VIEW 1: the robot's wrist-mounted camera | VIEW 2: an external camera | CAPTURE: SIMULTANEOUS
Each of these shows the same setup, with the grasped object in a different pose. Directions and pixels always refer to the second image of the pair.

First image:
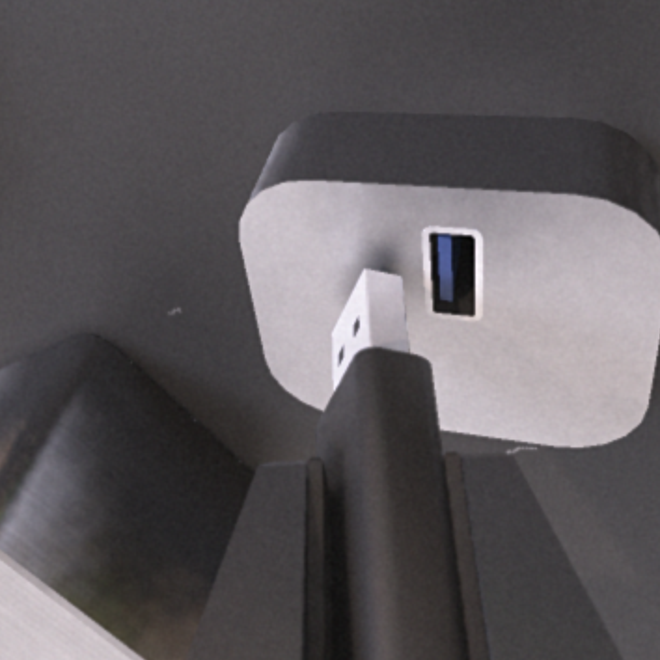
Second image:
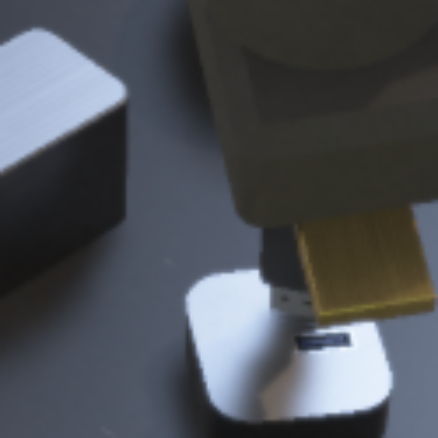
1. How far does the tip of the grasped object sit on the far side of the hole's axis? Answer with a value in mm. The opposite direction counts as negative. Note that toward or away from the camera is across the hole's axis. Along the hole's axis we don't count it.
+8.4
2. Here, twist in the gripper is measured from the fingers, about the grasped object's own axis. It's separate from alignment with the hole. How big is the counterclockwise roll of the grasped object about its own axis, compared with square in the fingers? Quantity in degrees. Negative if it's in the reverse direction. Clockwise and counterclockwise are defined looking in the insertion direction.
-24
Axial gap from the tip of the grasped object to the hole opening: 2.1 mm

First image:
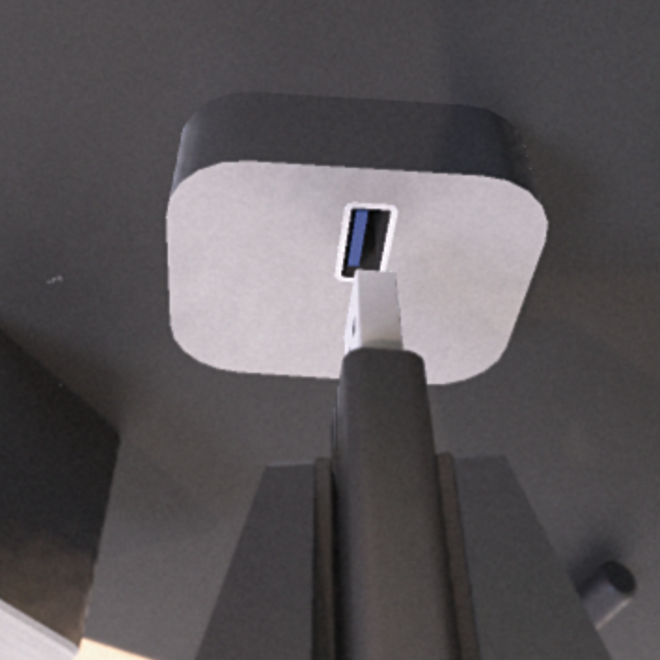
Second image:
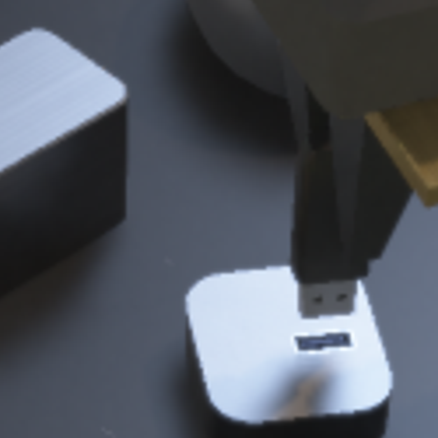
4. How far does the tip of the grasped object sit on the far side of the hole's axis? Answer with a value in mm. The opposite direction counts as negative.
0.0
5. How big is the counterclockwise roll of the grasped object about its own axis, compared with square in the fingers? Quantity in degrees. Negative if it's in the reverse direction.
-12
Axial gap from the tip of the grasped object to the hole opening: 9.6 mm

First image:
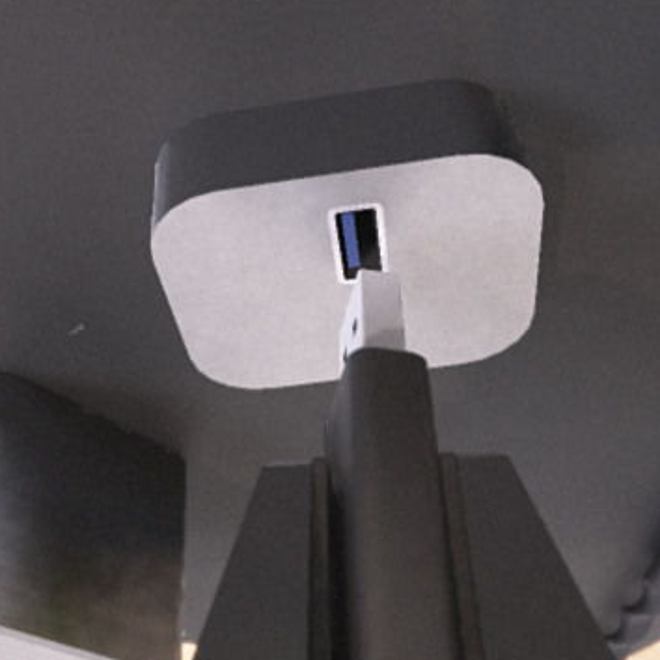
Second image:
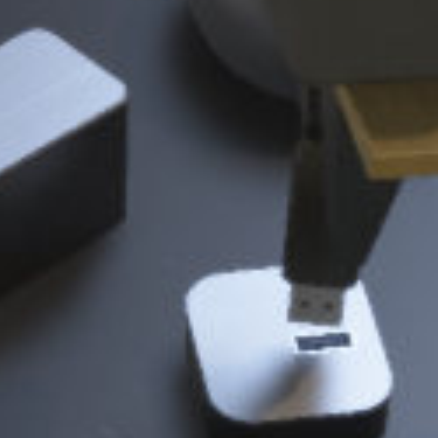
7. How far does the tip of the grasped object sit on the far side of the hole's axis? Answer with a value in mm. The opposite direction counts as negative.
-0.5
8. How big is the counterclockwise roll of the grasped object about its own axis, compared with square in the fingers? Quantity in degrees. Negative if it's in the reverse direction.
-17
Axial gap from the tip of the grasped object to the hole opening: 7.1 mm
